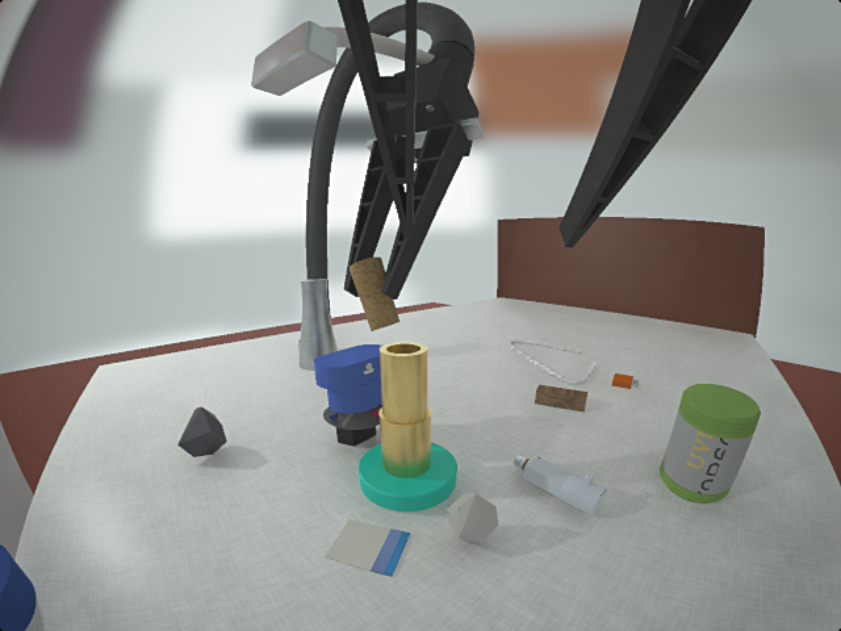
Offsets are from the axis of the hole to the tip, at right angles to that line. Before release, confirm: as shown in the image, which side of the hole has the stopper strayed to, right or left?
Left
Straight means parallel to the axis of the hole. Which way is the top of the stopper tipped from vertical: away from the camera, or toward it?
away
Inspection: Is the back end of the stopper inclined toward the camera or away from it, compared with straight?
The back end is inclined 13.4° away from the camera.
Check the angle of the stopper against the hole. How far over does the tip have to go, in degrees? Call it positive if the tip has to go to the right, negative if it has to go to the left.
-16.9°
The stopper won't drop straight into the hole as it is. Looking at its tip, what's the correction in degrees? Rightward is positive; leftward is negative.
-16.9°
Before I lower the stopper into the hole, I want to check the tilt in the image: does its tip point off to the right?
Yes
